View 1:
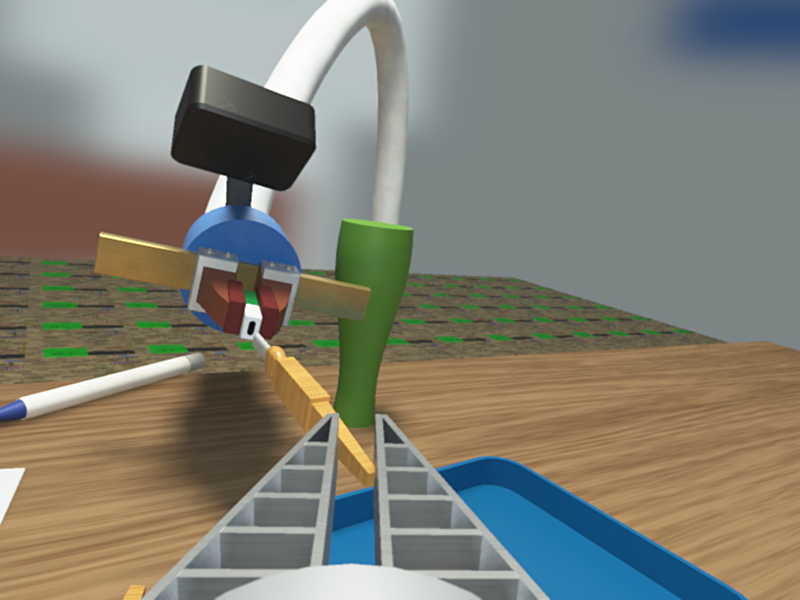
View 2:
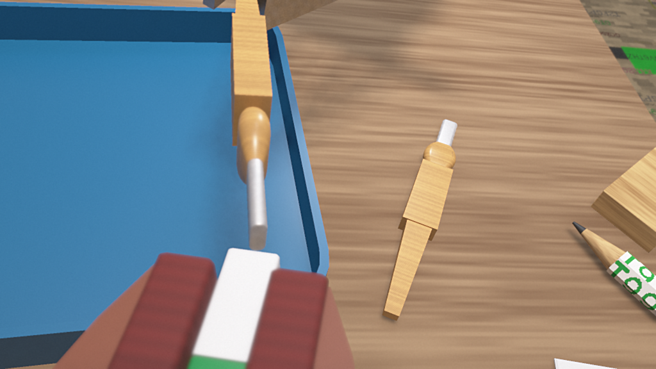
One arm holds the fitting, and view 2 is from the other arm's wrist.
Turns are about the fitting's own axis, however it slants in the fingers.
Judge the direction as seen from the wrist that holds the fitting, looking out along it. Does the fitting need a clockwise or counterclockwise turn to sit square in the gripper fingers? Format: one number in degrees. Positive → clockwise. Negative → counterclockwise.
-9
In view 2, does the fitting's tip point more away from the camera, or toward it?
toward
